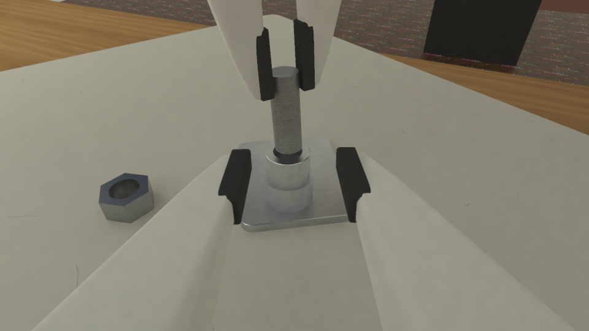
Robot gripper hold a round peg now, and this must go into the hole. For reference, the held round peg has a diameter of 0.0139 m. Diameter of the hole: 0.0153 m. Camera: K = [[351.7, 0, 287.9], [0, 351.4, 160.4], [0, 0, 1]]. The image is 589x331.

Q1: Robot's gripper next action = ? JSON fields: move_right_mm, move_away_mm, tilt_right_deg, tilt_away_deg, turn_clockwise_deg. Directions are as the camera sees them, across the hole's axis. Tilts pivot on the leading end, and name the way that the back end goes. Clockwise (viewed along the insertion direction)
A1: {"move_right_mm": -0.5, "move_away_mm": 1.6, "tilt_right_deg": 3, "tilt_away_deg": -3, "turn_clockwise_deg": 0}
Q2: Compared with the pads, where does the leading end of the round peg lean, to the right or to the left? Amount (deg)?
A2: 0°
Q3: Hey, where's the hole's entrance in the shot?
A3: [287, 150]
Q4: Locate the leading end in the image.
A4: [288, 146]
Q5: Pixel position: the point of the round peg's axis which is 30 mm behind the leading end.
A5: [284, 91]
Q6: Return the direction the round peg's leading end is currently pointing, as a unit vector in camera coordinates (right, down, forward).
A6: [0.06, 0.82, 0.57]
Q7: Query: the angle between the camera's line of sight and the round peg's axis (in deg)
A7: 58°
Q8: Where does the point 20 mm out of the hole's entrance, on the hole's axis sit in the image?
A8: [287, 117]
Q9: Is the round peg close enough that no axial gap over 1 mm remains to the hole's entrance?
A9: no
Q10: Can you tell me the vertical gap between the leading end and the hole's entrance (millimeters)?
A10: 4 mm
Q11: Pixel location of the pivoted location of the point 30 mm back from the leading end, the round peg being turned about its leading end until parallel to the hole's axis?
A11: [287, 93]
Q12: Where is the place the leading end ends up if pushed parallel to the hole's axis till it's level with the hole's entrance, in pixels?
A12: [288, 152]
